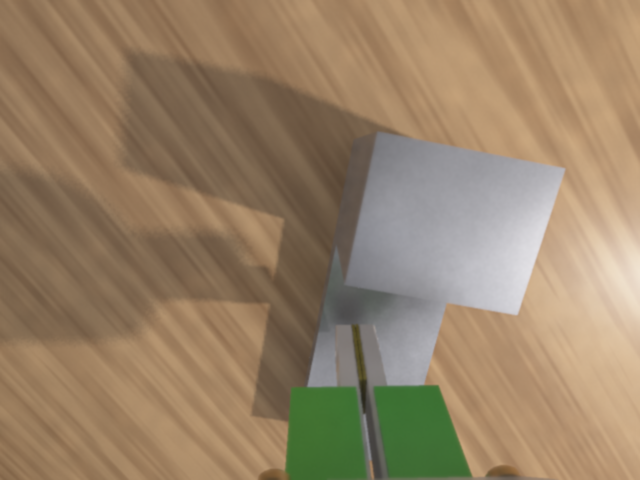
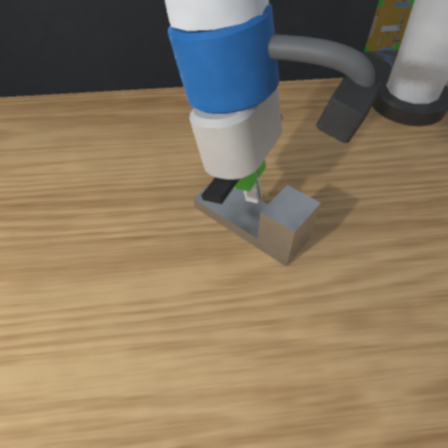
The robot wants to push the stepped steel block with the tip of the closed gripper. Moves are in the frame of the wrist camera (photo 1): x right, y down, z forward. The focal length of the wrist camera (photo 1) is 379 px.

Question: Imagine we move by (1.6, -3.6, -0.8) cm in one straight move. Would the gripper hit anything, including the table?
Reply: Yes
